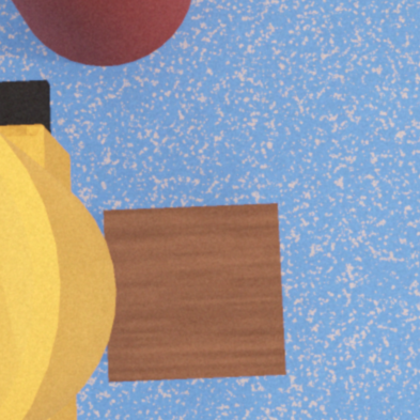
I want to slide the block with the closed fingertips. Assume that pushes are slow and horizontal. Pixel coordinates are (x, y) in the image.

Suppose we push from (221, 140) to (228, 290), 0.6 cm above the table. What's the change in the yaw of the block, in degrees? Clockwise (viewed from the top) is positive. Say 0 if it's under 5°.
26

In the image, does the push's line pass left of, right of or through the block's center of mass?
Right of it

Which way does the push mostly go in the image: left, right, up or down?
down
